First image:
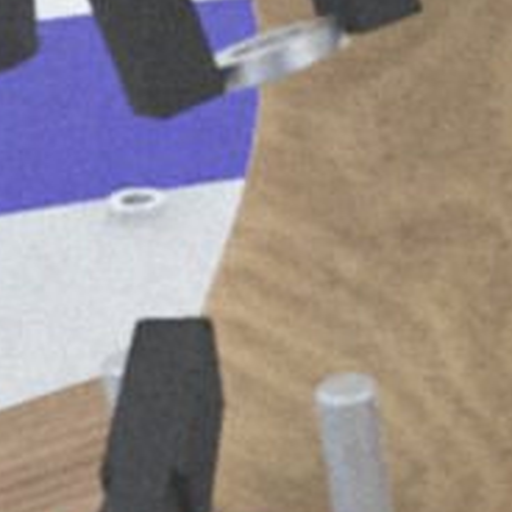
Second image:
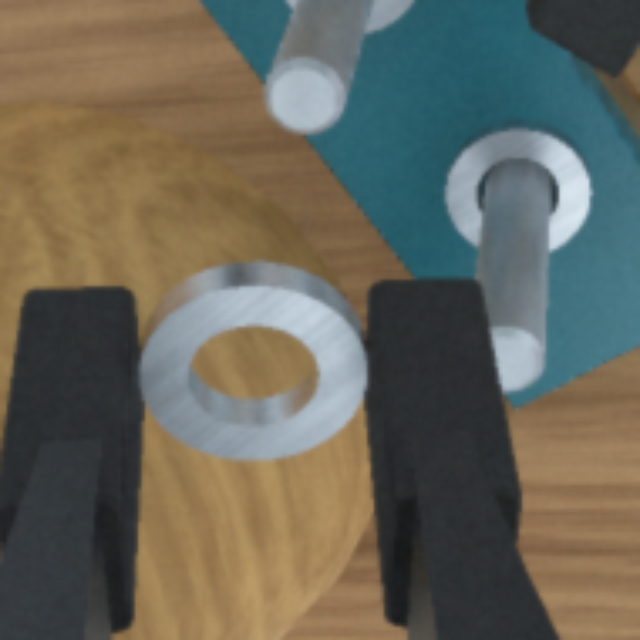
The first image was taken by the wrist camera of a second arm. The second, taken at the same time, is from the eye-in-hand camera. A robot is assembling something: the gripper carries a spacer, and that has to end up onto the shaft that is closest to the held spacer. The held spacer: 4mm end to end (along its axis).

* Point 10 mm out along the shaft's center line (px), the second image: [291, 134]
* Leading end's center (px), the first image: [278, 66]
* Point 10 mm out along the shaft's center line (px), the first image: [337, 328]
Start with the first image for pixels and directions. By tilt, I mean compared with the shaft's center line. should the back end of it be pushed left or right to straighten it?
right
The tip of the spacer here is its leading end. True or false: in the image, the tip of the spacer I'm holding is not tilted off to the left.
True
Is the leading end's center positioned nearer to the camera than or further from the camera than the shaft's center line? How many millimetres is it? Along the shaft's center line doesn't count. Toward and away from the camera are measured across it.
Further, 2.2 mm
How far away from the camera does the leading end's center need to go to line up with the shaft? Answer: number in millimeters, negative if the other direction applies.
-2.2
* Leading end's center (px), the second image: [252, 350]
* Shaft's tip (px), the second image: [303, 99]
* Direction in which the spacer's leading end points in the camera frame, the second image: [0.01, -0.66, 0.75]
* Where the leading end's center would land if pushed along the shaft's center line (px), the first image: [324, 381]
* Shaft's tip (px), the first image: [345, 384]
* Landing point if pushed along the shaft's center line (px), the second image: [321, 125]
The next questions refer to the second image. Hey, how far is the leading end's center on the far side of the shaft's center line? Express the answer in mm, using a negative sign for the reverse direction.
2.5
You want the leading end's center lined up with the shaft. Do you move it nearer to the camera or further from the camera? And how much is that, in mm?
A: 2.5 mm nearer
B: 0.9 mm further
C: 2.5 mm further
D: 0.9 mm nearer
A
